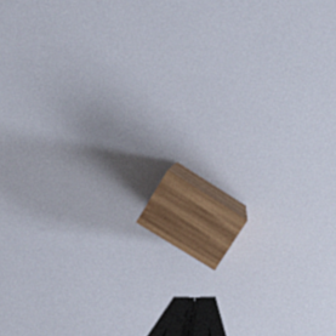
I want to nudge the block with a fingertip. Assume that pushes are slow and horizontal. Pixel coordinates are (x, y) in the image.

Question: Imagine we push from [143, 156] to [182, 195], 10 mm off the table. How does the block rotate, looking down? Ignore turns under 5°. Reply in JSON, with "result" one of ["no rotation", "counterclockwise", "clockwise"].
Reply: {"result": "no rotation"}
